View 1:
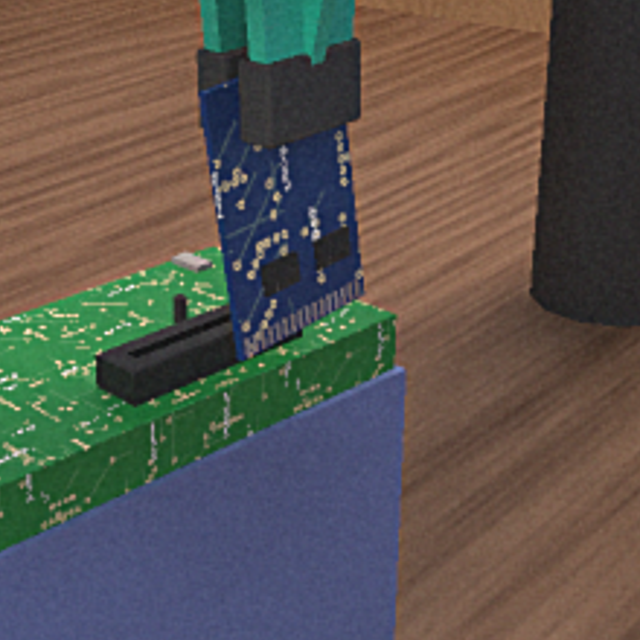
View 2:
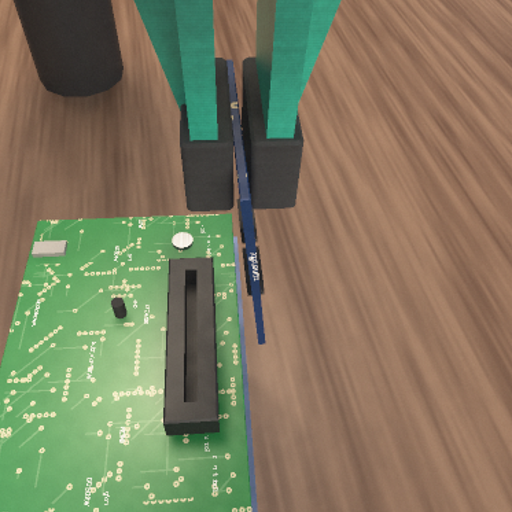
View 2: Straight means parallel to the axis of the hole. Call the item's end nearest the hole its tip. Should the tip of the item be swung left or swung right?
It should be swung left.
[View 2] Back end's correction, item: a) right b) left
a
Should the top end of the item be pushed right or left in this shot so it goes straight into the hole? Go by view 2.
Right.
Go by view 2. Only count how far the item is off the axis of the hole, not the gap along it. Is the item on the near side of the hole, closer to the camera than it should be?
No
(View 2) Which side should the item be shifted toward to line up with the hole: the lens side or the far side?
the lens side
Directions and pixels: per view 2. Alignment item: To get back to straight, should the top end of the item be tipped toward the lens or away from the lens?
The top end should be tipped 5° away from the lens.
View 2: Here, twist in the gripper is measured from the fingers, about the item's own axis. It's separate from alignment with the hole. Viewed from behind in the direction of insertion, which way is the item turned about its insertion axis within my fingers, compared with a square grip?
Anticlockwise
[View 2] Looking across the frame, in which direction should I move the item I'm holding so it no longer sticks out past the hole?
To the left.
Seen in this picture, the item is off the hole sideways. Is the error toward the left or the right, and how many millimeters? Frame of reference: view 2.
Toward the right, 15.3 mm
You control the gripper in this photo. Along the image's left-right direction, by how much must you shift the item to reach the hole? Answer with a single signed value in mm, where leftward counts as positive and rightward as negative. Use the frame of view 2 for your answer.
+15.3 mm
